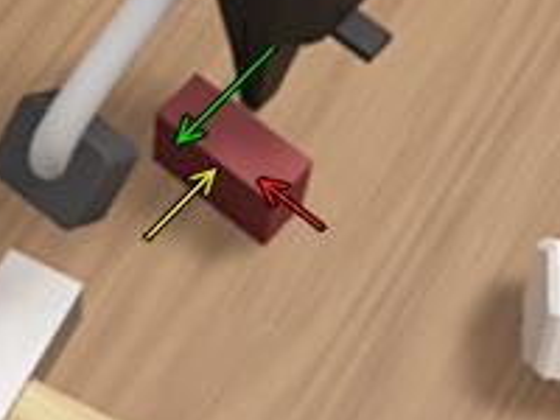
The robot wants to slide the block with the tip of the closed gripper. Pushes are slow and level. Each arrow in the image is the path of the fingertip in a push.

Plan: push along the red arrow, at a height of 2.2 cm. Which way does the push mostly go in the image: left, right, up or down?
left

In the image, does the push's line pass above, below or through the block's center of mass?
Through it

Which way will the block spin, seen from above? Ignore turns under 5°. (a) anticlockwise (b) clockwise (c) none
c
